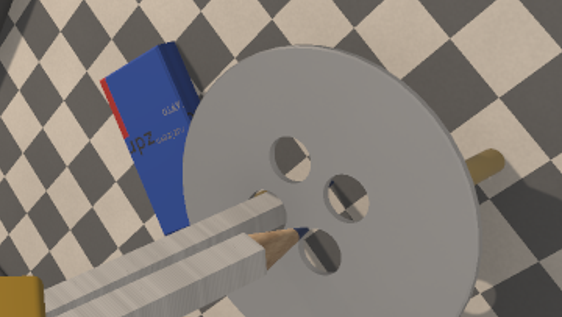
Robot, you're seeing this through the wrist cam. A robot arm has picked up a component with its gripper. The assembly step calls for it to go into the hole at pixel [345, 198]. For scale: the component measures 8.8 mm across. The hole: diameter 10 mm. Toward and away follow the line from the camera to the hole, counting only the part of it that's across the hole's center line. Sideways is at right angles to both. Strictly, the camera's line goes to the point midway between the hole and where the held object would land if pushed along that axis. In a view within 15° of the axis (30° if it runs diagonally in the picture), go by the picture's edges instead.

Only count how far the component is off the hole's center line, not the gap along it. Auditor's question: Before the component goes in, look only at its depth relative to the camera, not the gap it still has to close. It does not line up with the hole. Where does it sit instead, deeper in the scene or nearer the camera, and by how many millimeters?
Nearer the camera, 7.4 mm
